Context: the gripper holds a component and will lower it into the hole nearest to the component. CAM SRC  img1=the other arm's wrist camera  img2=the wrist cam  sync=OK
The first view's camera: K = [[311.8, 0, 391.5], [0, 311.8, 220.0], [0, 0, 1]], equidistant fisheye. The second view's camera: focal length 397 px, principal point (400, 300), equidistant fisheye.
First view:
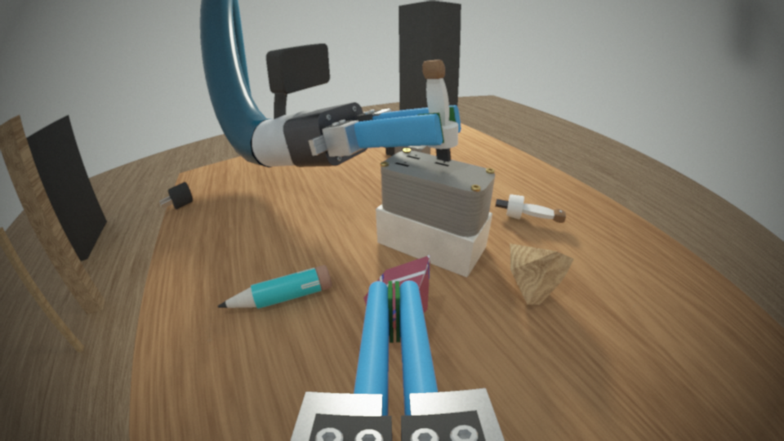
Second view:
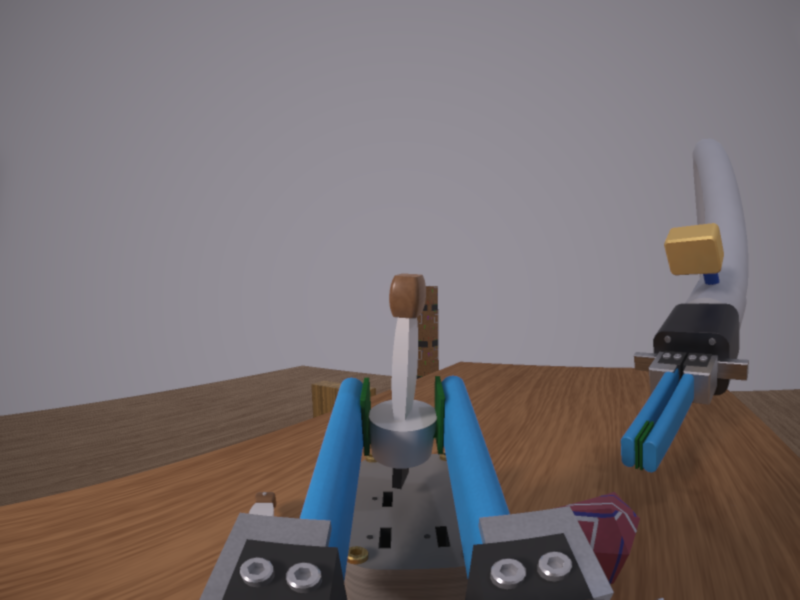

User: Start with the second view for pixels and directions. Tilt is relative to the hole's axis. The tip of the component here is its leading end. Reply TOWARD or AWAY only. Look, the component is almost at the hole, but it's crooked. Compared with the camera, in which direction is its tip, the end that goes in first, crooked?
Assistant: AWAY

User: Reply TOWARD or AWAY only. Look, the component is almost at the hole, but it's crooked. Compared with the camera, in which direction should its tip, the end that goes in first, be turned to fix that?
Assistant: TOWARD

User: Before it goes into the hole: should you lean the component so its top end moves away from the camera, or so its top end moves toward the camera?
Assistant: away

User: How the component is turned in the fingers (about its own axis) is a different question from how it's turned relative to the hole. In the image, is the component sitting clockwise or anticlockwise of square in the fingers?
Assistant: clockwise

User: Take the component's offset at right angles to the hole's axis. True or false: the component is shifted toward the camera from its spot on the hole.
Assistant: False

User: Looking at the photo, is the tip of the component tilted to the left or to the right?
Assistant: To the left.

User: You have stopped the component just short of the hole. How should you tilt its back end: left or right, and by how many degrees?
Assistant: Left, 3°

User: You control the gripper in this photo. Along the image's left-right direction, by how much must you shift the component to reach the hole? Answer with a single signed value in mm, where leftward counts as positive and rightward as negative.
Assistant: +4.9 mm

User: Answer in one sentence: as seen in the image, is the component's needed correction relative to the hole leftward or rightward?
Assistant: Its needed correction is leftward.

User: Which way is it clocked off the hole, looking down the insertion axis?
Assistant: Clockwise

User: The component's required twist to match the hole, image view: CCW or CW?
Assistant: CCW

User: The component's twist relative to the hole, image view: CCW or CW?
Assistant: CW
